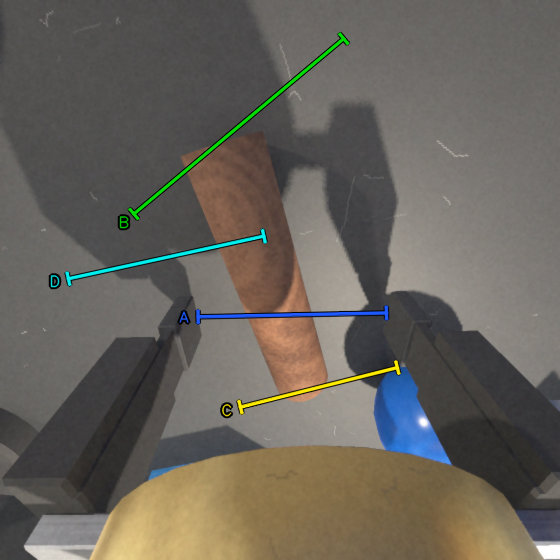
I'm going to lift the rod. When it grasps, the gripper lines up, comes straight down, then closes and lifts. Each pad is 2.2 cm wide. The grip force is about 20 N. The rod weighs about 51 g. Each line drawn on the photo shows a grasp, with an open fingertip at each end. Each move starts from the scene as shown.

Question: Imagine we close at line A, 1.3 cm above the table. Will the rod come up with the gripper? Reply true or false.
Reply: true

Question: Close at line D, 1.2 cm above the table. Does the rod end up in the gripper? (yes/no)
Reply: no

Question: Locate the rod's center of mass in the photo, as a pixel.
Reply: [271, 288]
